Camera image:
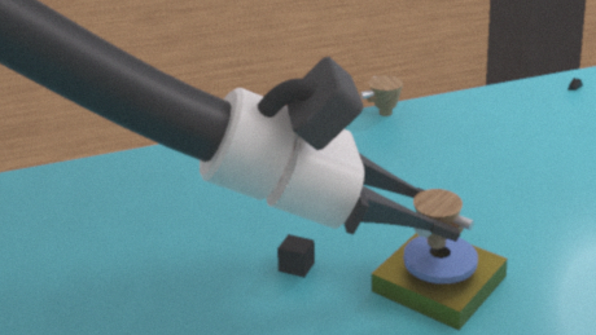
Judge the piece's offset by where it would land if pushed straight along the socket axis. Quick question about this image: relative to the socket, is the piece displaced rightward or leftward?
It's displaced leftward.
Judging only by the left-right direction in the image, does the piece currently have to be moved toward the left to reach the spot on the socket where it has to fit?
No
